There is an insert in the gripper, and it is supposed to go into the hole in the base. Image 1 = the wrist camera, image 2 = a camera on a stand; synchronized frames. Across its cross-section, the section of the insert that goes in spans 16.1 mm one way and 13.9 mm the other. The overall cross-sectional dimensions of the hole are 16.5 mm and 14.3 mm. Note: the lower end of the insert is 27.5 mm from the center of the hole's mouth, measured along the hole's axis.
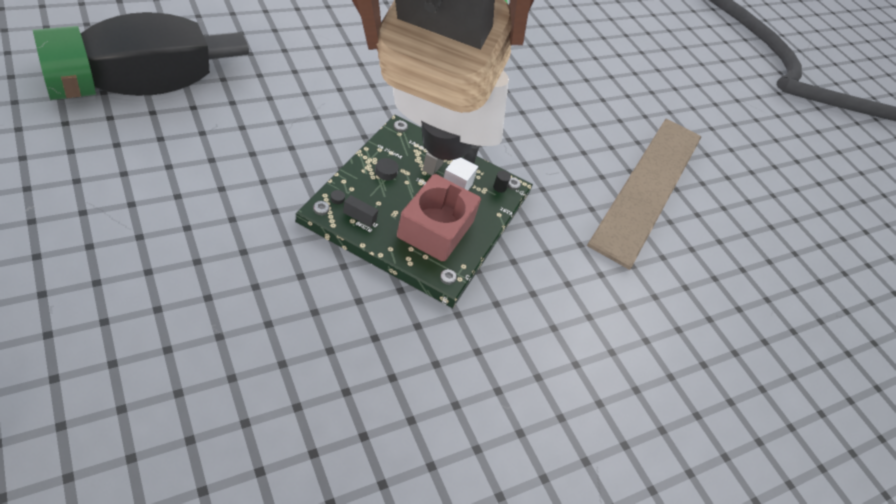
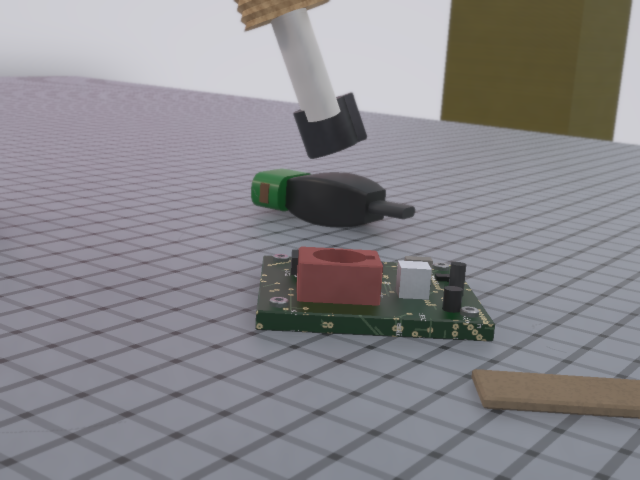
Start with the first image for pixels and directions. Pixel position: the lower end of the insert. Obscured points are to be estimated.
(448, 138)
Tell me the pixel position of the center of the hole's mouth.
(442, 204)
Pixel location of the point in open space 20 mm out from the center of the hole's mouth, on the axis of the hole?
(456, 156)
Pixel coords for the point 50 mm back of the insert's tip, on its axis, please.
(444, 16)
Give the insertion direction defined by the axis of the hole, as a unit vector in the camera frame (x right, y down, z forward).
[-0.20, 0.64, 0.75]
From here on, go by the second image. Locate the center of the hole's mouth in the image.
(339, 255)
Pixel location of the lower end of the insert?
(333, 150)
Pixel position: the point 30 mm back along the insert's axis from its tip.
(295, 37)
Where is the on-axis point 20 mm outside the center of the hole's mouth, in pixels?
(345, 180)
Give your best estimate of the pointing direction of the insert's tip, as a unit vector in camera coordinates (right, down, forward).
[0.33, 0.92, 0.20]
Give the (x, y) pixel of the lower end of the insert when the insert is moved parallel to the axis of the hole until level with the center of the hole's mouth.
(327, 253)
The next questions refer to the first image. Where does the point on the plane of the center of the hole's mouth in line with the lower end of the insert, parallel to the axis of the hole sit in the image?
(430, 207)
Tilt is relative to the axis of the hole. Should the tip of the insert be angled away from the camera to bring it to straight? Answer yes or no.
no
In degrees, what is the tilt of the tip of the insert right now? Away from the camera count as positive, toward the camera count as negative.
+21°
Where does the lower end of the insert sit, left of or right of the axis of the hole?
Left
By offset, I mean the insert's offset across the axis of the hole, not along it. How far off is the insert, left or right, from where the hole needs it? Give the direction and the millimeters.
3.3 mm left
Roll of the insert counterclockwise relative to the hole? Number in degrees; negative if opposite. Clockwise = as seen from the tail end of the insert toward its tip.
5
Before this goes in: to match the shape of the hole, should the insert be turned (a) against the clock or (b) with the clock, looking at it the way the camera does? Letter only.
b
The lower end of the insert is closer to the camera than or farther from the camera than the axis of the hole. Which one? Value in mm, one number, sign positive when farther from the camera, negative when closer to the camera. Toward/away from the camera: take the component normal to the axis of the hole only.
-2.4
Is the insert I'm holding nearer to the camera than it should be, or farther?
It's nearer than it should be.
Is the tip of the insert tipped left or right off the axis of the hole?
Right
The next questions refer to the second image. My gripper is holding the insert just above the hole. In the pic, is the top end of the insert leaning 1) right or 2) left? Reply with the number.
2
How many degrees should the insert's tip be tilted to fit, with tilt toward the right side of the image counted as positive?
-23°
